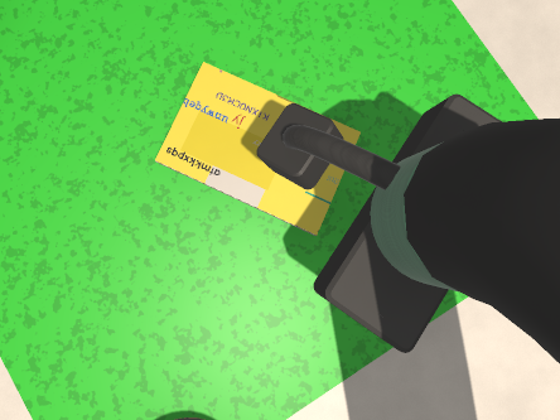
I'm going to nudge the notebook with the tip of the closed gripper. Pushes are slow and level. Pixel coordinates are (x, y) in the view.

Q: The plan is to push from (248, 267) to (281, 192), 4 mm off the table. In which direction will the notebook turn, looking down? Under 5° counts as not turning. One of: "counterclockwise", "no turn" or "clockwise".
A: counterclockwise
